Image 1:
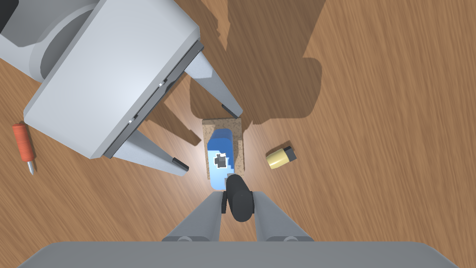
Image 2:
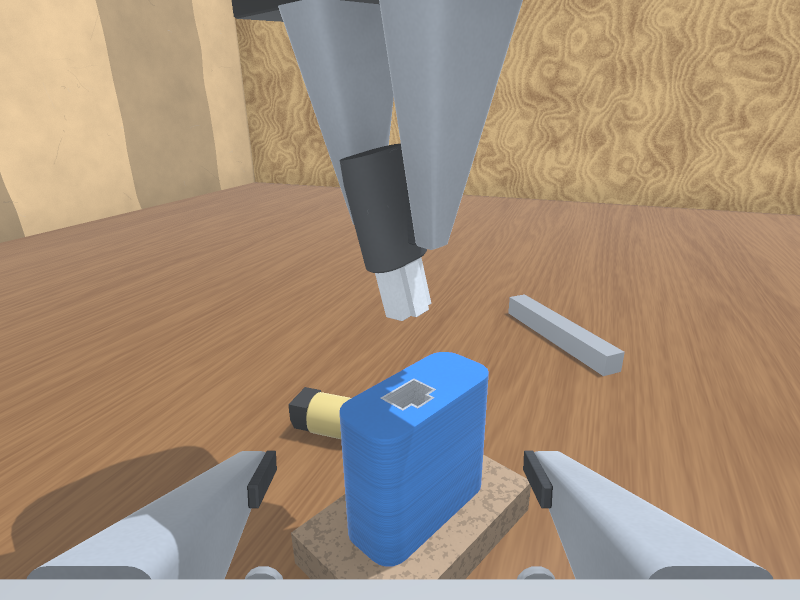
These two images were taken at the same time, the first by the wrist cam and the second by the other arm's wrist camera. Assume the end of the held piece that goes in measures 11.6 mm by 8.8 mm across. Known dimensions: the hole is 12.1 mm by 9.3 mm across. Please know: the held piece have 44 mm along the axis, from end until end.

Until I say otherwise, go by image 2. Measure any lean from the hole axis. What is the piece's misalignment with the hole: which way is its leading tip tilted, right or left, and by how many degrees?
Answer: Right, 12 degrees
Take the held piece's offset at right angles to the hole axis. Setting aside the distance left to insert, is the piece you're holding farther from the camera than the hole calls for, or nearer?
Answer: Farther
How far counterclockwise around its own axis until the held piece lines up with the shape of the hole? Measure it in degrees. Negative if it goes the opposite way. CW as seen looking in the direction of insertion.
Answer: 3
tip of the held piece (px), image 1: [231, 180]
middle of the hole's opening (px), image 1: [221, 160]
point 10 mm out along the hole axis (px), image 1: [220, 165]
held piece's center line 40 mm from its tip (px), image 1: [241, 203]
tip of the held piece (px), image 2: [409, 310]
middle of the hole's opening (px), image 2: [408, 393]
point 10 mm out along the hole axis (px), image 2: [408, 361]
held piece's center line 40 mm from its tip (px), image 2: [375, 167]
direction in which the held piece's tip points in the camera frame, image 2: [0.22, 0.90, 0.37]
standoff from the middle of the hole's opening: 19.2 mm
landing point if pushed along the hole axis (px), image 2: [409, 370]
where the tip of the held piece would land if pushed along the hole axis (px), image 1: [231, 170]
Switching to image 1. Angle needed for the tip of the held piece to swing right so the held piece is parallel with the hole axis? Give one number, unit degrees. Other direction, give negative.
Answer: 7
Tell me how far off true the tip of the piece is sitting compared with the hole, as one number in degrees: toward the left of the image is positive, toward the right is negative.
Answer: 7°
